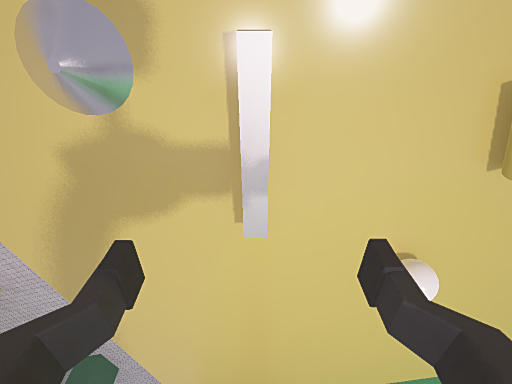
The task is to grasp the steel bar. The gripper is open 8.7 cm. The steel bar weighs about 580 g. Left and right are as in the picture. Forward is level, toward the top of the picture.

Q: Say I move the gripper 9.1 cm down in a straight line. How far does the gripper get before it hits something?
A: All the way
